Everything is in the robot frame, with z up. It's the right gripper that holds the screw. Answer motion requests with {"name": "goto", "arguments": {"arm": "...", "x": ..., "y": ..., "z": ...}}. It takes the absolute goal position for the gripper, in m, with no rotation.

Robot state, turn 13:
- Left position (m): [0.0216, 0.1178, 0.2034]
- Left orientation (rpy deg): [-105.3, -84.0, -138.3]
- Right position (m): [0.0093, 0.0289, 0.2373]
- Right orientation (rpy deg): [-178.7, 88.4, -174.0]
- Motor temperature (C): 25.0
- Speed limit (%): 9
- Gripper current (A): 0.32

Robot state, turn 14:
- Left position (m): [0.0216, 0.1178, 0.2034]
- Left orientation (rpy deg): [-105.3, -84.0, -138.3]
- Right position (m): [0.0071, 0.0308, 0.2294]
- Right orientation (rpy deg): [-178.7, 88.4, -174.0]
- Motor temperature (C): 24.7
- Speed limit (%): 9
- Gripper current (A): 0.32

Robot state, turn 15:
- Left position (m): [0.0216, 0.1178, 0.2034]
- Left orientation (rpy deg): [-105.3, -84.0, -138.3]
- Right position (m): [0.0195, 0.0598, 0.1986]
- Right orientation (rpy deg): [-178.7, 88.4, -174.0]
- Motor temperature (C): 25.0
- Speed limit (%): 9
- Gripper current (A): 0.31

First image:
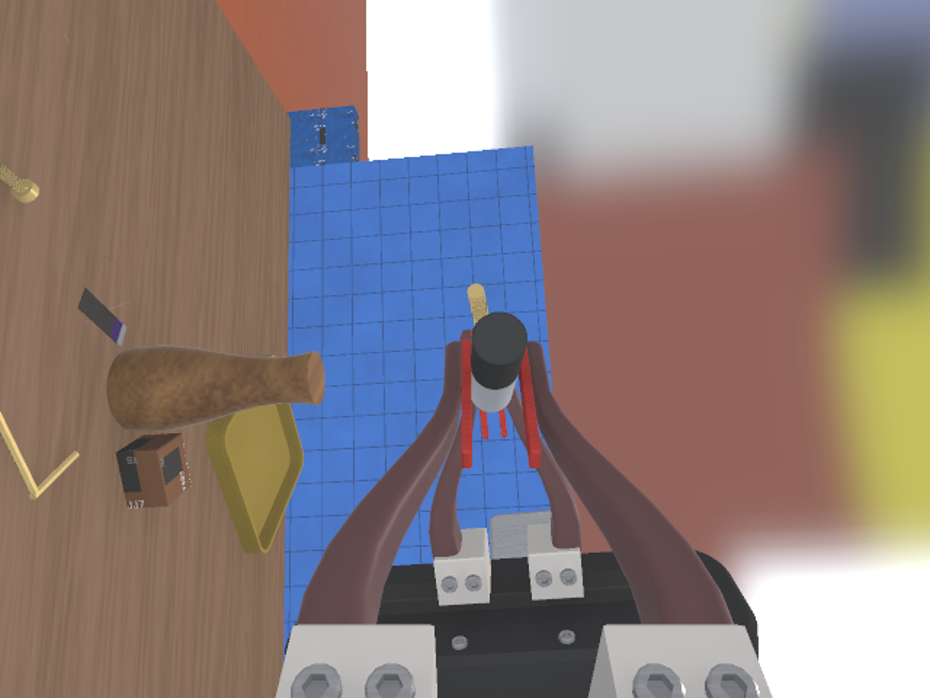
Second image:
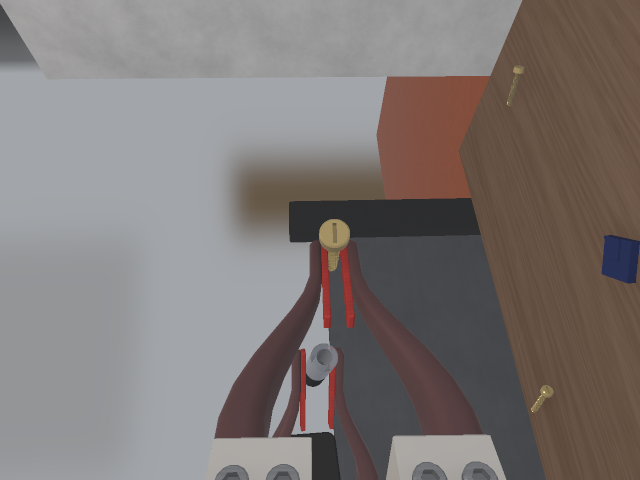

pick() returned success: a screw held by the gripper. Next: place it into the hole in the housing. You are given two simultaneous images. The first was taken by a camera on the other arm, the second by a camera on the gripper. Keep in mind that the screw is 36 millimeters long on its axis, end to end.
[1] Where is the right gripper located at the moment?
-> [0.0195, 0.0598, 0.1986]
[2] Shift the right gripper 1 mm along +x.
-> {"name": "goto", "arguments": {"arm": "right", "x": 0.0205, "y": 0.0598, "z": 0.1986}}
